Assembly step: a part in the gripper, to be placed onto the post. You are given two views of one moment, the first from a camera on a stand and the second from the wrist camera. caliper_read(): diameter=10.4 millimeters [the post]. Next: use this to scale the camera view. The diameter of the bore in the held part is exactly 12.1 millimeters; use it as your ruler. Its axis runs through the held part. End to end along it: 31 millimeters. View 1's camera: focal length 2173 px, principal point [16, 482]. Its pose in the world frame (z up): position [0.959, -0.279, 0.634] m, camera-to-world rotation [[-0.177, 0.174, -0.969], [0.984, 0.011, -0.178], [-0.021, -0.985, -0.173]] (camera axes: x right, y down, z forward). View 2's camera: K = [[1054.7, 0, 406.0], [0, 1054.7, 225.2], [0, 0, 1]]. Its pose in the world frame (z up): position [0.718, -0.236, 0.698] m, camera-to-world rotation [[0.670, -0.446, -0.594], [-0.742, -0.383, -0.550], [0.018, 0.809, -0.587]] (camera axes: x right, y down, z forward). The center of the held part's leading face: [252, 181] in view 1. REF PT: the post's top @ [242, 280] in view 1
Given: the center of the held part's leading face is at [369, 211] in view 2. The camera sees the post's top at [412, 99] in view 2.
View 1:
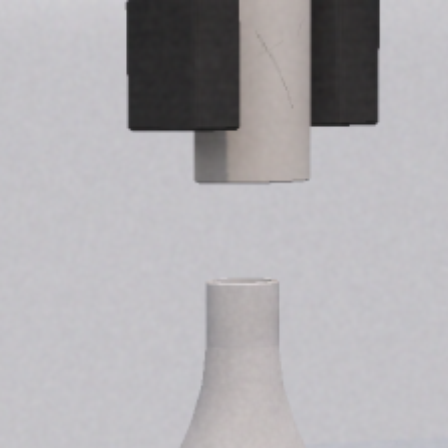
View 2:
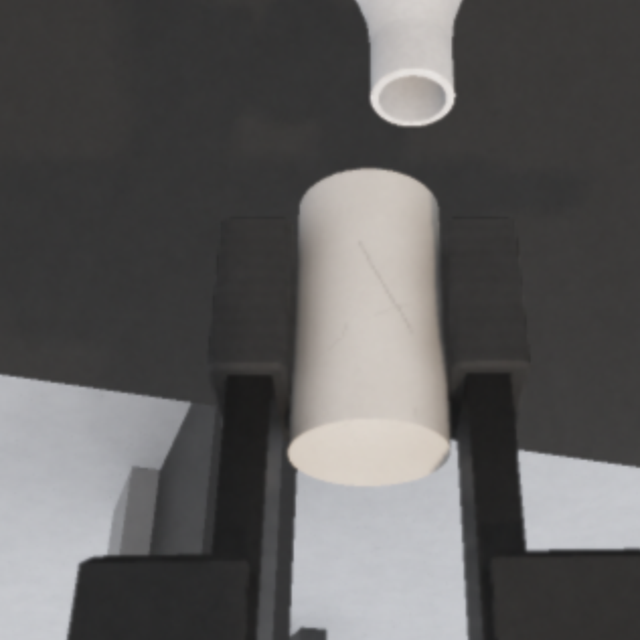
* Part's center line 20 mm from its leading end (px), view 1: [251, 40]
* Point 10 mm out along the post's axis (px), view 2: [414, 161]
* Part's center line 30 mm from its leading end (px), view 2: [369, 441]
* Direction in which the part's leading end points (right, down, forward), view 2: [-0.02, -0.81, 0.59]
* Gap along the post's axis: 13.8 mm
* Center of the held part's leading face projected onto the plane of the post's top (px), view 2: [369, 125]
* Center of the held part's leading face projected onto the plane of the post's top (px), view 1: [252, 276]
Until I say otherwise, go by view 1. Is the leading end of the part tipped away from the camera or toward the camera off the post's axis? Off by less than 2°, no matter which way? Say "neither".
neither
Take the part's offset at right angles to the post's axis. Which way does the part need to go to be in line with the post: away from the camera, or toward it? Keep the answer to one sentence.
It needs to go toward the camera.
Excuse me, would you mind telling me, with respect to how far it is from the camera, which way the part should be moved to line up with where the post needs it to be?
Nearer the camera
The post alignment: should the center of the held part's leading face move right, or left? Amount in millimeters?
Left, 1.4 mm
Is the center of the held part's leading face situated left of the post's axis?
No
